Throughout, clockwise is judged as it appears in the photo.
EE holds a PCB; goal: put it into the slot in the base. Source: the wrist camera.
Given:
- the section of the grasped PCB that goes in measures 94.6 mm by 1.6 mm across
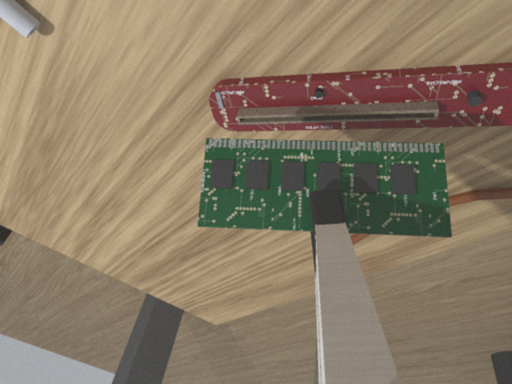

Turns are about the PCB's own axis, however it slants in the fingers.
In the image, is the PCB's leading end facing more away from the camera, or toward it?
away
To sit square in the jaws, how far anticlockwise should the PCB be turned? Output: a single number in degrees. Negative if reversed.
4.4
